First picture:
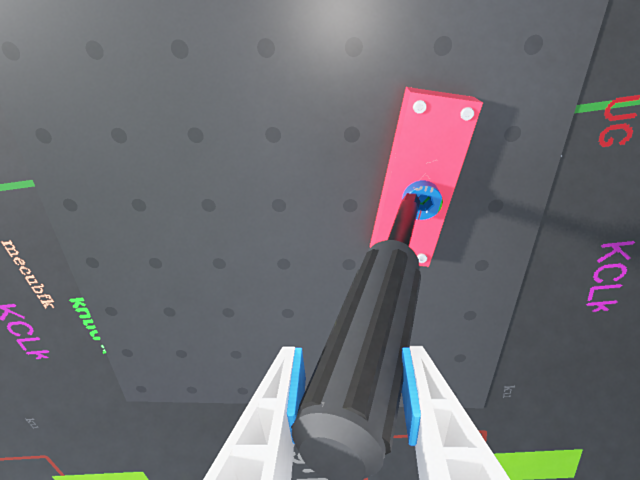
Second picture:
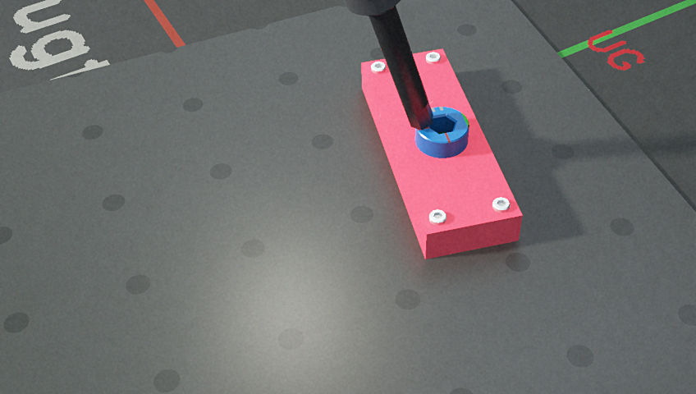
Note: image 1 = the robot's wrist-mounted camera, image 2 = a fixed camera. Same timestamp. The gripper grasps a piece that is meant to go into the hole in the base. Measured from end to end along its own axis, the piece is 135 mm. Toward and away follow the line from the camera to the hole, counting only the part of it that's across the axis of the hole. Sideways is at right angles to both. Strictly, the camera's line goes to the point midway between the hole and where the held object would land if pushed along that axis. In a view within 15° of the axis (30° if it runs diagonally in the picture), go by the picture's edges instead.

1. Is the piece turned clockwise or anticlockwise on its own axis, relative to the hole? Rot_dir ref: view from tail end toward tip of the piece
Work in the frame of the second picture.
Anticlockwise
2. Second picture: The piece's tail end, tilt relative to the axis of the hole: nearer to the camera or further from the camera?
Nearer
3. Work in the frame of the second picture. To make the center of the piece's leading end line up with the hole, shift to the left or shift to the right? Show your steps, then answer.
Tip at (422, 121), hole at (442, 123)
Gap along the axis ≈ 1.2 mm
Pushed straight in, it lands at (422, 124)
Its miss has a component of 19.9 px to the left
Scale that way ≈ 2.85 px/mm
Offset = 19.9 / 2.85 = 7.0 mm
Answer: Right
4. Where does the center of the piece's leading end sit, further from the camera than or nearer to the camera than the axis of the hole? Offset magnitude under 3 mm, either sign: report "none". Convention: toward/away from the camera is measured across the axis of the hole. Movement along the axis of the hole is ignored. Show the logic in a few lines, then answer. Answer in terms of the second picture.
The second picture: tip at (422, 121), hole at (442, 123)
The first picture: tip at (411, 200), hole at (423, 203)
Let g be the gap along the axis, d the offset away from the second picture's camera, and s the offset to the right in the second picture
s ≈ -7.0 mm
In the second picture it looks 0.4 mm out along the axis: 0.74 g + 0.68 d + 0.01 s = 0.4
In the first picture it looks -4.0 mm out along the axis: 0.48 g - 0.53 d + 0.7 s = -4.0
Solving: g = 1.2 mm, d = -0.6 mm
Answer: none
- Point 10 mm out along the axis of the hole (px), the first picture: (427, 213)
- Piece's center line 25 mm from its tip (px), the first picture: (404, 222)
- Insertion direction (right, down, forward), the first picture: [0.03, -0.51, 0.86]
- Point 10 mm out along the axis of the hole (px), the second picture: (443, 102)
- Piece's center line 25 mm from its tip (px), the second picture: (404, 72)
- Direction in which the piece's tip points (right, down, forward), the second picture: [0.30, 0.60, 0.75]
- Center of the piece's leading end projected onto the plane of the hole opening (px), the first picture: (410, 199)
